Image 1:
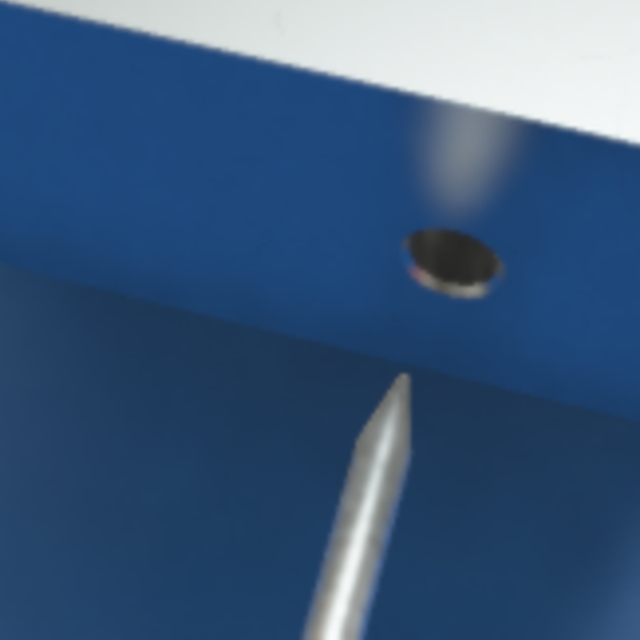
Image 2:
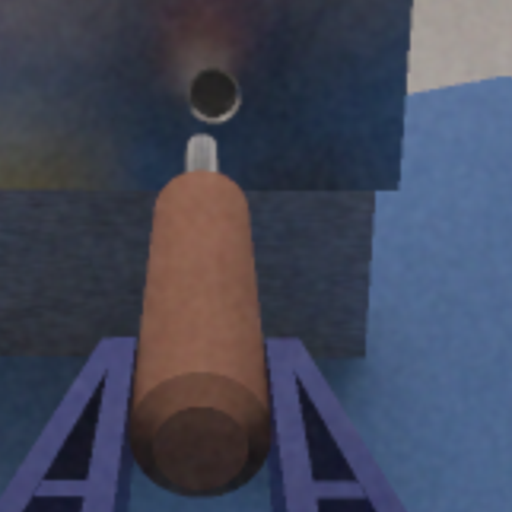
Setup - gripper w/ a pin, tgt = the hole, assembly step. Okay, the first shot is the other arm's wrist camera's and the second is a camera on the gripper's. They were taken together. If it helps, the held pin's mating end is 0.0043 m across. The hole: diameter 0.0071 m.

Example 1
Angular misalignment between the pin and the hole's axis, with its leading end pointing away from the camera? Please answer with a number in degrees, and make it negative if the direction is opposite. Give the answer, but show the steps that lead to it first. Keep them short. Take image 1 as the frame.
Leading end at (404, 375)
10 mm back along its center line: (373, 489)
If it were straight, that would be at (373, 489)
The difference has a component of 0.0 px toward the camera
At about 7.12 px/mm, that's 0.0 / 7.12 = 0.0 mm
Its rear end leans asin(0.0 / 10) = 0° that way
Answer: 0
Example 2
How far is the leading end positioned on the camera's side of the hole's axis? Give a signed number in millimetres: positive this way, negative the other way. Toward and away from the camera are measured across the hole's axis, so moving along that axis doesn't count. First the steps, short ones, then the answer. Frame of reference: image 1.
Image 1: leading end at (404, 375), hole at (451, 263)
Image 2: leading end at (201, 137), hole at (213, 95)
Let g be the gap along the axis, d the offset away from image 1's camera, and s the offset to the right in image 1
s ≈ -1.3 mm
In image 1 it looks 9.1 mm out along the axis: 0.82 g + 0.58 d = 9.1
In image 2 it looks 6.0 mm out along the axis: 0.22 g + 0.96 d + 0.14 s = 6.0
Solving: g = 7.8 mm, d = 4.7 mm
Answer: -4.7
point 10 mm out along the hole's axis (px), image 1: (423, 371)
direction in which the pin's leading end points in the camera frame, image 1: [0.27, -0.63, 0.73]
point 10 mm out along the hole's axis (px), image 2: (214, 111)
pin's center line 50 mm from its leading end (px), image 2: (201, 253)
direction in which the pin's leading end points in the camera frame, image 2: [0.00, -0.42, 0.91]
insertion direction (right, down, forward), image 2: [0.00, -0.42, 0.91]
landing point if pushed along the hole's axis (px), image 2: (201, 123)
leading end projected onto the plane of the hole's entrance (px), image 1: (427, 291)
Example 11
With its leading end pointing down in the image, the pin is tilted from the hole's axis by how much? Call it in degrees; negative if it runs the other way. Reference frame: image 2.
0
